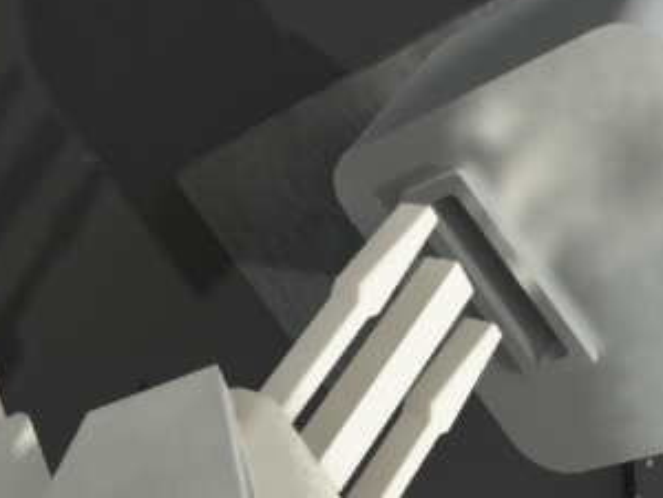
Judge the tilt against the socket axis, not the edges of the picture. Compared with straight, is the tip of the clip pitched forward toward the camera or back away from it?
The tip is pitched forward toward the camera.

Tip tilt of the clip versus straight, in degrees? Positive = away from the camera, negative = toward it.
-17°

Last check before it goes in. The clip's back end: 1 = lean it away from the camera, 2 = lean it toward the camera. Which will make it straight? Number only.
2

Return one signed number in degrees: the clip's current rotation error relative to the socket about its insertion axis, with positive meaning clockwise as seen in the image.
18

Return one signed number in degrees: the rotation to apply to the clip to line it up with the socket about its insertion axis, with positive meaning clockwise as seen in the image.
-18

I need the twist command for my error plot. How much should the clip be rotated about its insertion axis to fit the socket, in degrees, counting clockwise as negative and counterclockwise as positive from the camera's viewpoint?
18°

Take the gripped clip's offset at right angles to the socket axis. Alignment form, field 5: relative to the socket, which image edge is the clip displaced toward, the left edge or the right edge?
Left edge

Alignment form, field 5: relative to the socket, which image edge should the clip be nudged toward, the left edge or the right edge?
Right edge

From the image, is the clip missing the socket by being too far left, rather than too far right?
Yes

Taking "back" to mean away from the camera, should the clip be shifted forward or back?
back

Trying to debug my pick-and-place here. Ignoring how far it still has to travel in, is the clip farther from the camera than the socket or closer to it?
Closer

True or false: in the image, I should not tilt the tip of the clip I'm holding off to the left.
False

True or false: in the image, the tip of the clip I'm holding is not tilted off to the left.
True
